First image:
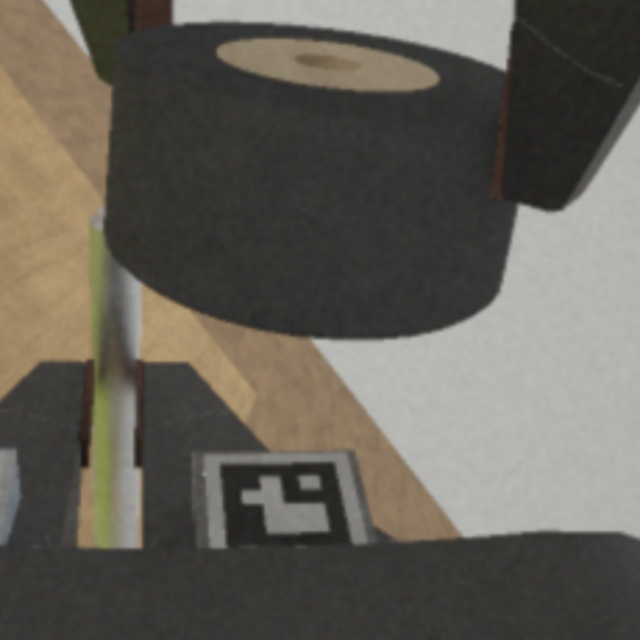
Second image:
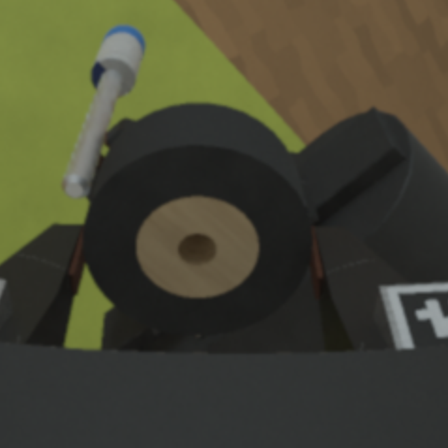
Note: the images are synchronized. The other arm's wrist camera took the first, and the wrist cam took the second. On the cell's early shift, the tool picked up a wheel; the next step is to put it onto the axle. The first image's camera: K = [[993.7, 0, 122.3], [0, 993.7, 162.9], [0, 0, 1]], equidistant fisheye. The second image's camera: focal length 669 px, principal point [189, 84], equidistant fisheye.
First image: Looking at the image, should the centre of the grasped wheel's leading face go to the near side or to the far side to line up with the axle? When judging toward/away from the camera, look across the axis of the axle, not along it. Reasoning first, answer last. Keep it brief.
The first image: leading end at [304, 248], axle at [114, 211]
The second image: leading end at [198, 195], axle at [74, 189]
Let g be the gap along the axis, d the offset away from the first image's camera, and s the offset to the right in the first image
s ≈ 23.5 mm
In the first image it looks -4.5 mm out along the axis: 0.92 g + 0.39 d - 0.04 s = -4.5
In the second image it looks 27.0 mm across the axis (right is positive): -0.88 d + 0.48 s = 27.0
Solving: g = 3.7 mm, d = -17.9 mm
Final answer: far side
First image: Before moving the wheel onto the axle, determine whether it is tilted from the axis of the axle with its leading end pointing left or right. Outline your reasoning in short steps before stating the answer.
Leading end at [304, 248]
20 mm back along its center line: [326, 78]
If it were straight, that would be at [315, 79]
The difference has a component of 11.8 px right
At about 9.14 px/mm, that's 11.8 / 9.14 = 1.3 mm
Its tail end leans asin(1.3 / 20) = 4° that way, so its leading end points left
Final answer: left
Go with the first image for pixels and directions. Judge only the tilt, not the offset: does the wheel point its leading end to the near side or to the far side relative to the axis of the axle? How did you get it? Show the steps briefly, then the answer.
If it were straight, the wheel would be seen about 65° from end-on
It's seen about 68° from end-on
Its tail end leans 68 - 65 = 3° to the far side, so its leading end points to the near side
Final answer: near side
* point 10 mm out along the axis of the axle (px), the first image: [114, 140]
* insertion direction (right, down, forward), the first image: [0.00, 0.94, 0.35]
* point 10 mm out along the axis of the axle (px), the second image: [66, 214]
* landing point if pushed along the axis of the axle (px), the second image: [198, 186]
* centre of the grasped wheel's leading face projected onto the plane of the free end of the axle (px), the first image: [301, 277]
